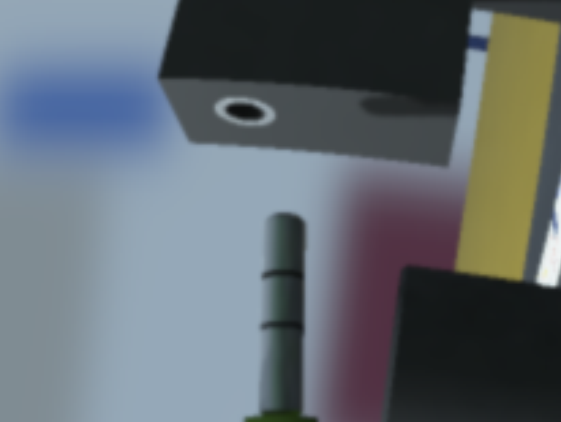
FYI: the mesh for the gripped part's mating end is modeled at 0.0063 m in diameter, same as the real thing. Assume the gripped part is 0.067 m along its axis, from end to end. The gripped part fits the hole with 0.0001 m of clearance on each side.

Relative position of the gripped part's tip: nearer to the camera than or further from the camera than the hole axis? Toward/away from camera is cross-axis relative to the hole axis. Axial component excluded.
Nearer
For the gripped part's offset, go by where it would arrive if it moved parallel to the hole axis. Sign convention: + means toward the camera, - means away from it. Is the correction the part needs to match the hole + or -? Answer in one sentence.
The correction is -.
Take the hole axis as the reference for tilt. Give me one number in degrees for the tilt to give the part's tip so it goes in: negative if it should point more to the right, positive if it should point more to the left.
-7.4°
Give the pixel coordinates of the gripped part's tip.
(284, 217)
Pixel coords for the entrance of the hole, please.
(245, 111)
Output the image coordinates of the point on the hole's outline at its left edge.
(224, 108)
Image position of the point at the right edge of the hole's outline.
(265, 114)
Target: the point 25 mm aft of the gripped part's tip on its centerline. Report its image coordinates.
(281, 383)
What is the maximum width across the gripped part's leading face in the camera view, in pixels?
30 px
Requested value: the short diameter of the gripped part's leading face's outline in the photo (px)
10 px
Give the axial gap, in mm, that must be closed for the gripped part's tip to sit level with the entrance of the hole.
18.0 mm
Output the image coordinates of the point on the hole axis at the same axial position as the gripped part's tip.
(224, 215)
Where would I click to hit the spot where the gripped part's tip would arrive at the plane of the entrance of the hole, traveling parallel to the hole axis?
(303, 111)
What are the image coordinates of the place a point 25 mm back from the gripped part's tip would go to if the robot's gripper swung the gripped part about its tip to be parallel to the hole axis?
(259, 381)
